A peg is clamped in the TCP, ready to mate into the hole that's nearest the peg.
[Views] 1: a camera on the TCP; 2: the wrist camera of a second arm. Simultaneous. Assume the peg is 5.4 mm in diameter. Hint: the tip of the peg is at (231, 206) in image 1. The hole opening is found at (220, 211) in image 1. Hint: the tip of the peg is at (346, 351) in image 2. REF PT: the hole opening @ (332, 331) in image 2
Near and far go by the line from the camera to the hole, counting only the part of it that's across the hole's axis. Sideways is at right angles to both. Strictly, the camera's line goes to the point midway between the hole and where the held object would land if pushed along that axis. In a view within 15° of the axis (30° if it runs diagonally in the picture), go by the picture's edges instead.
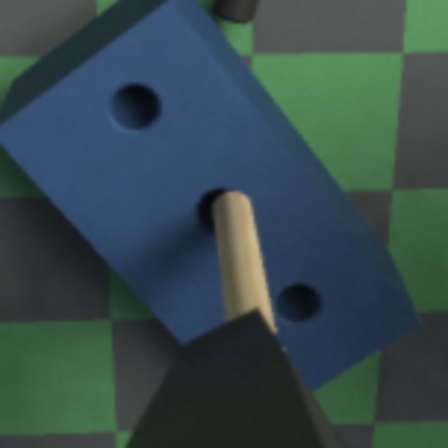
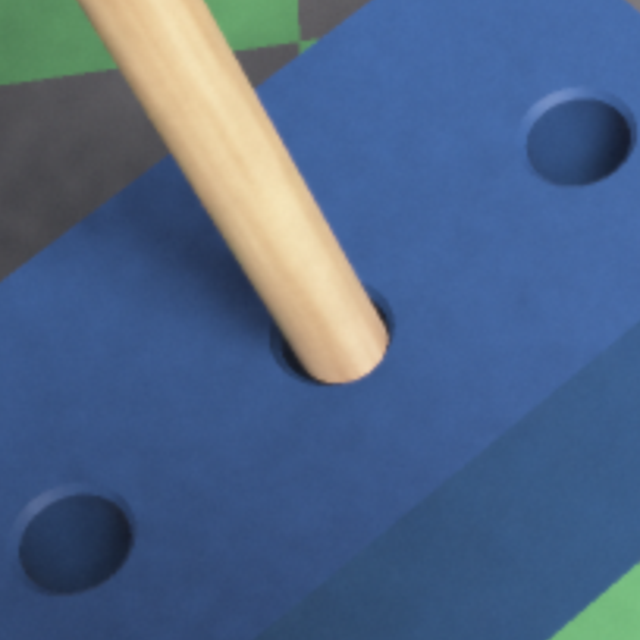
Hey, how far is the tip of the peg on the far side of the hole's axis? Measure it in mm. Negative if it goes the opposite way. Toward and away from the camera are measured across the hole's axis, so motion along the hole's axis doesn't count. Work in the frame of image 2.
-1.9
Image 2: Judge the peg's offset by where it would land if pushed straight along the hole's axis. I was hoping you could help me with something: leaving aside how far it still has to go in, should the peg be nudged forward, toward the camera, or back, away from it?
back
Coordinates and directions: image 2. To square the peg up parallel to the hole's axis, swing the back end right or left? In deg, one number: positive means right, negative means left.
+1
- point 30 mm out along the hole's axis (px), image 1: (234, 324)
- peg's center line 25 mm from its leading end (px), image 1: (246, 297)
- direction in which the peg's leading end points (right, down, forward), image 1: [-0.06, -0.41, 0.91]
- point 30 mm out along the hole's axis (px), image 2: (148, 9)
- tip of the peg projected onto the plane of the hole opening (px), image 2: (347, 352)
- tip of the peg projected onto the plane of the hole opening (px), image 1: (231, 205)
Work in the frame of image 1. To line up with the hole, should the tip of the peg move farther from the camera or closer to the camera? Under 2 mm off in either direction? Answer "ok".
ok
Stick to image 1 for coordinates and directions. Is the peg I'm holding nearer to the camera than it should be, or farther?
It's nearer than it should be.
